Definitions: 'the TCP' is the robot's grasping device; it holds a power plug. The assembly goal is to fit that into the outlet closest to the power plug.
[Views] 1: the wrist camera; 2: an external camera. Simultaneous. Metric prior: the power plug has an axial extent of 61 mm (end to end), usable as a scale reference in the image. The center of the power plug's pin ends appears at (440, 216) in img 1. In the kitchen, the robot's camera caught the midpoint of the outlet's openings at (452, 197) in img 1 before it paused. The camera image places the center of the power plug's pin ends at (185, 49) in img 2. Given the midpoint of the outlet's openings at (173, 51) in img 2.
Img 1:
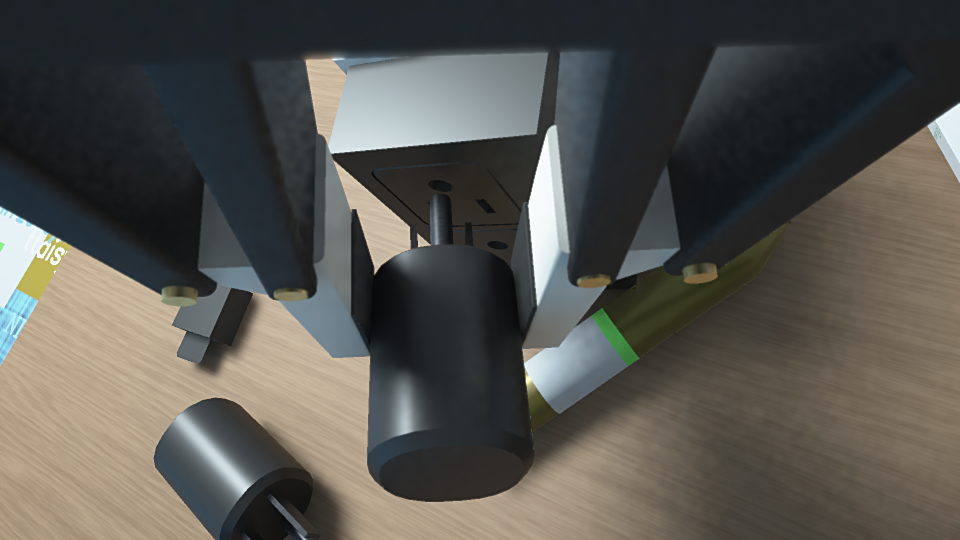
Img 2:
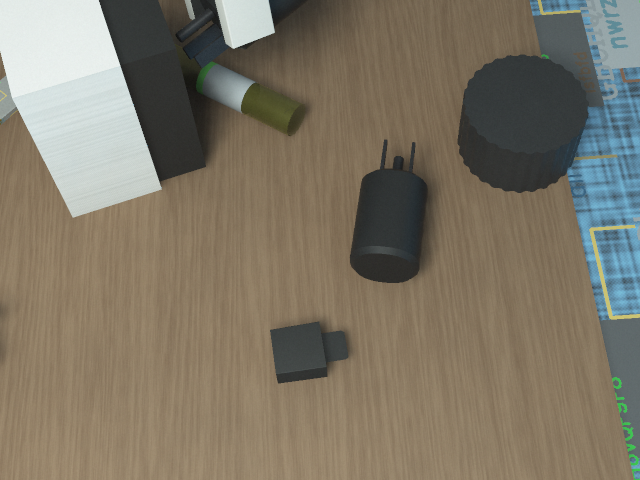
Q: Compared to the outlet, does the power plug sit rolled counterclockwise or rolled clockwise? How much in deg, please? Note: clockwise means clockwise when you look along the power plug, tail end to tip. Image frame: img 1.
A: clockwise, 25 degrees
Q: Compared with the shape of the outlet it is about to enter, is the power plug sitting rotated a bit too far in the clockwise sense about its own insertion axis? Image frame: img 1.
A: Yes
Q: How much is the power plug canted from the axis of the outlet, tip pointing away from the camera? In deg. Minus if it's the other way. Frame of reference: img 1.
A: 19
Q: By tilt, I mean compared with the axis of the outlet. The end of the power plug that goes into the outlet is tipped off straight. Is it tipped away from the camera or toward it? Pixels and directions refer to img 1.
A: away
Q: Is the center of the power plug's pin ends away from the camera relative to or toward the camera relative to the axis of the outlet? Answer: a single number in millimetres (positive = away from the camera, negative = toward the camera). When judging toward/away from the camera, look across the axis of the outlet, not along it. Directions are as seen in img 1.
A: -0.1
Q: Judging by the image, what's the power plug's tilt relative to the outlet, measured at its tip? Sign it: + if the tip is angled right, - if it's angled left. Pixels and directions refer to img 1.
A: -10°
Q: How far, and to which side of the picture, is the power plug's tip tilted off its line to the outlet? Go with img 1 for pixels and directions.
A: 10° to the left
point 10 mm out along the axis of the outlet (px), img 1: (444, 237)
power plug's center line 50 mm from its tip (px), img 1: (449, 417)
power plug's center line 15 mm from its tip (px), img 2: (212, 28)
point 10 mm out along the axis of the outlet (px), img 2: (195, 45)
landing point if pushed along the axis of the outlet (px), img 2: (173, 52)
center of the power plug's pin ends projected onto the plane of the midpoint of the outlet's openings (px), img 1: (444, 196)
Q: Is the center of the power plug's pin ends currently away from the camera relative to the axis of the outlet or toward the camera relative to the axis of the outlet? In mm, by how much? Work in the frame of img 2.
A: toward, 1.8 mm
